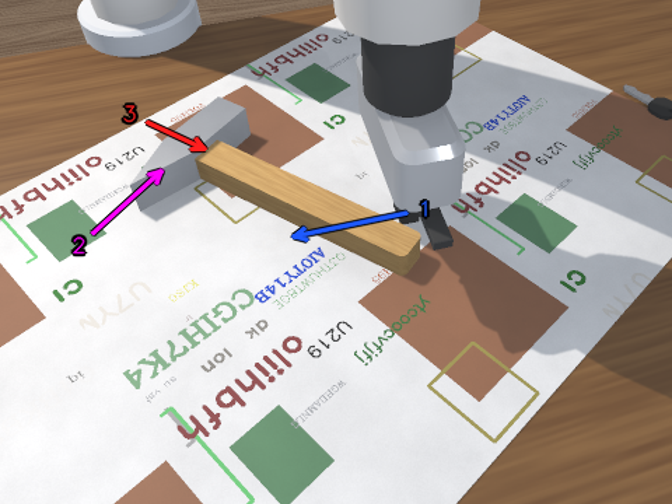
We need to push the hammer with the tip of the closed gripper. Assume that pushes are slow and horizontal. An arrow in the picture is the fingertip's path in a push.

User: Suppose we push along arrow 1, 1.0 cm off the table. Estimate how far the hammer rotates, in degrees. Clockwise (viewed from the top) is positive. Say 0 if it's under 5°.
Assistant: 24
